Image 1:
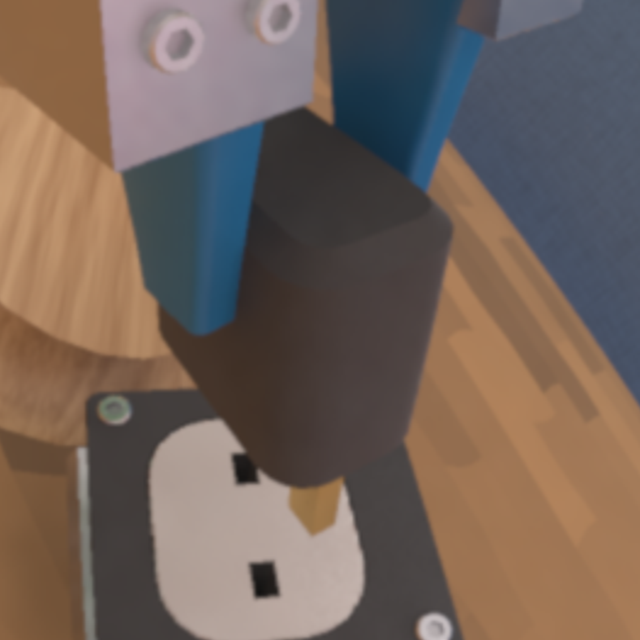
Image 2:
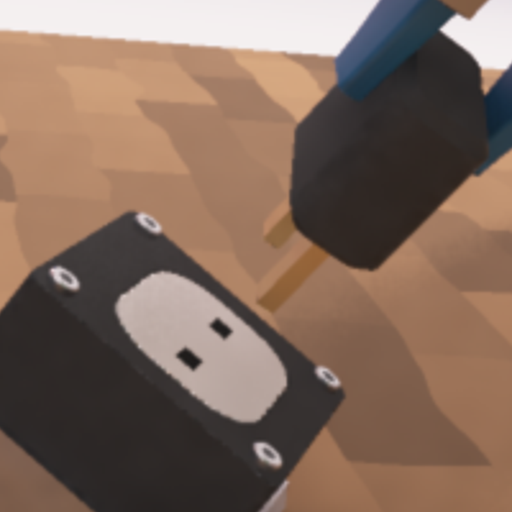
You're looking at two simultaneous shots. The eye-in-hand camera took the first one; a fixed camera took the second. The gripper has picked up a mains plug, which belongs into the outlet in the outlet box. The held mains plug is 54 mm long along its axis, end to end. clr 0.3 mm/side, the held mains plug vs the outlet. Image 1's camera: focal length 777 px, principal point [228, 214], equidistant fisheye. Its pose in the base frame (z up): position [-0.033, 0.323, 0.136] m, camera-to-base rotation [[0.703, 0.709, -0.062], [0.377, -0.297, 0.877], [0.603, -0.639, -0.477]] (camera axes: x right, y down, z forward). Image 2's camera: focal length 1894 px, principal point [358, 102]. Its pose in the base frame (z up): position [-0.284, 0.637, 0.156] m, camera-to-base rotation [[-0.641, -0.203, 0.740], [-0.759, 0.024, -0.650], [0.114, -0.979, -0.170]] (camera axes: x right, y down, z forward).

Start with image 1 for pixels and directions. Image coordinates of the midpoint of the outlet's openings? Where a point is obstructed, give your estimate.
[254, 522]
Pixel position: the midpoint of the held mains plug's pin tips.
[271, 466]
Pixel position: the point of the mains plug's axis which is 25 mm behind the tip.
[278, 350]
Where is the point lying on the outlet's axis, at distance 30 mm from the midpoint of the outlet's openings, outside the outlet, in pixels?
[279, 432]
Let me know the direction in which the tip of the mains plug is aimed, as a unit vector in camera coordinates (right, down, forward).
[0.00, 0.83, 0.56]
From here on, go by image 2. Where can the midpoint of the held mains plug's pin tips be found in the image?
[266, 267]
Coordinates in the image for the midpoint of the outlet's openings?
[205, 343]
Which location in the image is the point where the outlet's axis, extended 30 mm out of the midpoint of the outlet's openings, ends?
[298, 230]
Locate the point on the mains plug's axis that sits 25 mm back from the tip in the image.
[348, 182]
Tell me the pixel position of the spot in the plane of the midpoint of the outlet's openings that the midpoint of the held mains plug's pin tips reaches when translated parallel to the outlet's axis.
[204, 342]
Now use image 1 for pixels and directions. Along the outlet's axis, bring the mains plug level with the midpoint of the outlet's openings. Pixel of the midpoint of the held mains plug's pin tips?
[255, 522]
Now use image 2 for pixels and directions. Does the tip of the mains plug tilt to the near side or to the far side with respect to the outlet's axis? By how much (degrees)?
far side, 8°
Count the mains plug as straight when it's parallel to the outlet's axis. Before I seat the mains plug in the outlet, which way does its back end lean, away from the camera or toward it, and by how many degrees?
Toward the camera, by 8 degrees.
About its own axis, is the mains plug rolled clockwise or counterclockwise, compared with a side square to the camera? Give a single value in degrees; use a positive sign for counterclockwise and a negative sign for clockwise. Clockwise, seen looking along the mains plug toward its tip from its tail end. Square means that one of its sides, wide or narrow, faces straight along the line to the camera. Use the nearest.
20
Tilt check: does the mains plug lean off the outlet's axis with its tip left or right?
left
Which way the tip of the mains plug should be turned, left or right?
It should be turned to the right.
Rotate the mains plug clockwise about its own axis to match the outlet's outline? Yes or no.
yes
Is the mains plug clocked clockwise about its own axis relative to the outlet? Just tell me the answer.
no
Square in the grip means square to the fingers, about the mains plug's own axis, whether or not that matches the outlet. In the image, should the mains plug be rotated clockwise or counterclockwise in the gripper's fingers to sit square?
counterclockwise
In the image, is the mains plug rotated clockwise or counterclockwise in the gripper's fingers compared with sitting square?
clockwise
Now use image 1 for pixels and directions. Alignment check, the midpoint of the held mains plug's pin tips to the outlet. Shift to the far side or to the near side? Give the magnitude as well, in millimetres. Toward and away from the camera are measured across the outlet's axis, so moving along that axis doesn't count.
near side, 0.1 mm
